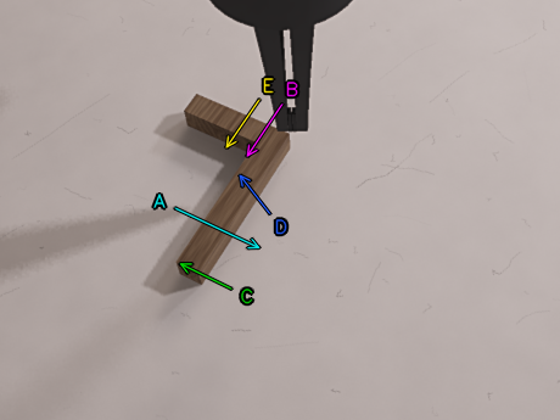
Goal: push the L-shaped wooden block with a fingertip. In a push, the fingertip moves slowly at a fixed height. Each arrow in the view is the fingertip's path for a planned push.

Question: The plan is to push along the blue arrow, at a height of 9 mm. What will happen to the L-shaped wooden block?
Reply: It slides along with almost no turn.
